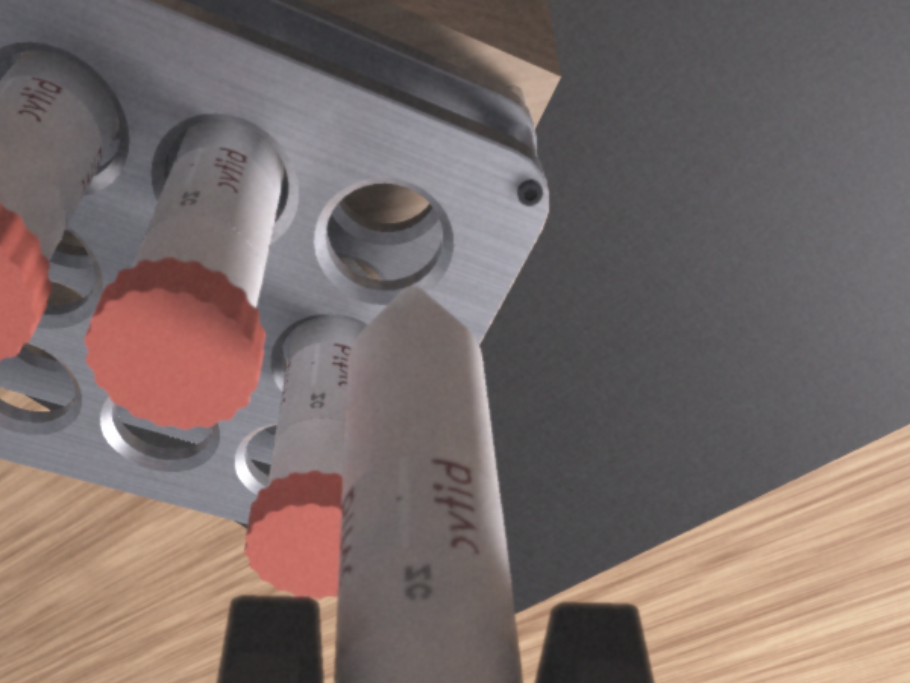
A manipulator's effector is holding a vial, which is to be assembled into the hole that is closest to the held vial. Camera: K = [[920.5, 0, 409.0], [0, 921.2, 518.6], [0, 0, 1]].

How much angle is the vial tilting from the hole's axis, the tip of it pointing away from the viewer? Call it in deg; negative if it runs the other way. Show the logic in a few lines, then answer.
Tip at (412, 299)
50 mm back along its center line: (422, 546)
If it were straight, that would be at (413, 545)
The difference has a component of 0.6 px away from the viewer
At about 6.03 px/mm, that's 0.6 / 6.03 = 0.1 mm
Its back end leans asin(0.1 / 50) = 0° that way
Answer: 0
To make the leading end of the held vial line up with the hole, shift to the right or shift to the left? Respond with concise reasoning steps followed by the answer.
Tip at (412, 299), hole at (384, 244)
Gap along the axis ≈ 32.1 mm
Pushed straight in, it lands at (412, 198)
Its miss has a component of 27.2 px to the right
Scale that way ≈ 5.62 px/mm
Offset = 27.2 / 5.62 = 4.8 mm
Answer: left
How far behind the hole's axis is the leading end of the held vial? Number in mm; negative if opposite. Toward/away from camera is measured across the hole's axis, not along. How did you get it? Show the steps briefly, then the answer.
Tip at (412, 299), hole at (384, 244)
Gap along the axis ≈ 32.1 mm
Pushed straight in, it lands at (412, 198)
Its miss has a component of 47.4 px toward the viewer
Scale that way ≈ 5.22 px/mm
Offset = 47.4 / 5.22 = 9.1 mm
Answer: -9.1
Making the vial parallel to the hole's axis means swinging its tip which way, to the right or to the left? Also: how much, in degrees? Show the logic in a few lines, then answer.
Tip at (412, 299)
50 mm back along its center line: (422, 546)
If it were straight, that would be at (413, 545)
The difference has a component of 9.5 px to the right
At about 8.9 px/mm, that's 9.5 / 8.9 = 1.1 mm
Its back end leans asin(1.1 / 50) = 1° that way, so its tip points to the left
Answer: right, 1 degree
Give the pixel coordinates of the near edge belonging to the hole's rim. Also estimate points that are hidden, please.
(384, 188)
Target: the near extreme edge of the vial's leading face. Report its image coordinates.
(412, 286)
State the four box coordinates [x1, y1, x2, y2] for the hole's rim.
[325, 188, 443, 296]
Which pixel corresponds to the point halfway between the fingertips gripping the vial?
(431, 651)
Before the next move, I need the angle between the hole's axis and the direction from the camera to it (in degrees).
29 degrees
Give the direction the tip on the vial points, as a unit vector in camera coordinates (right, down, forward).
[-0.02, -0.72, 0.70]
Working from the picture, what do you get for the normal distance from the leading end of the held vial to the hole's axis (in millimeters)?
10.3 mm
